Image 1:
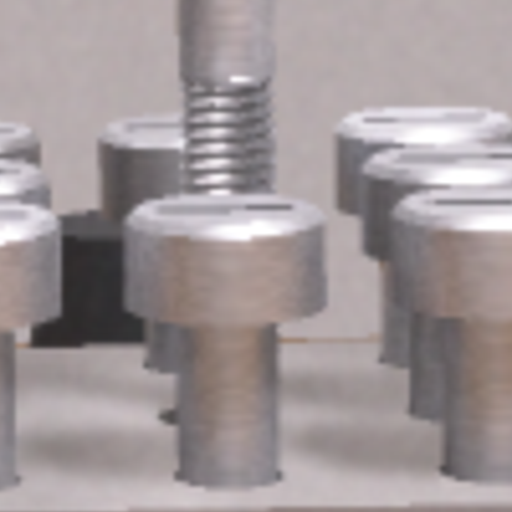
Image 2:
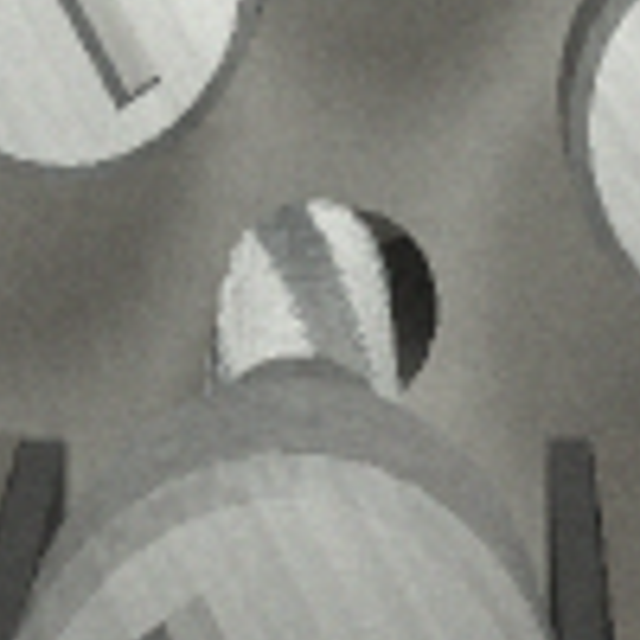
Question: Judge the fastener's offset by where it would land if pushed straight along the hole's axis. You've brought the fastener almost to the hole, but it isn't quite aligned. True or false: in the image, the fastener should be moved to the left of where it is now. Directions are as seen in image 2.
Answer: False
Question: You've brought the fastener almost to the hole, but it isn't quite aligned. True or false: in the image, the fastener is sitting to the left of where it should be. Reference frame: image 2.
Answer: True
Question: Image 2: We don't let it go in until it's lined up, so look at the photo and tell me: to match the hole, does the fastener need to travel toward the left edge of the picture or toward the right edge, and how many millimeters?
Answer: Toward the right edge, 3.1 mm
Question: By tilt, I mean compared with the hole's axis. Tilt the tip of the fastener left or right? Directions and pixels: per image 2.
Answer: Right
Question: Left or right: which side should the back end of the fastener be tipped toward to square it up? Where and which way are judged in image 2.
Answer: Left
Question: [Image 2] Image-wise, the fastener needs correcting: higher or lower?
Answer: Lower
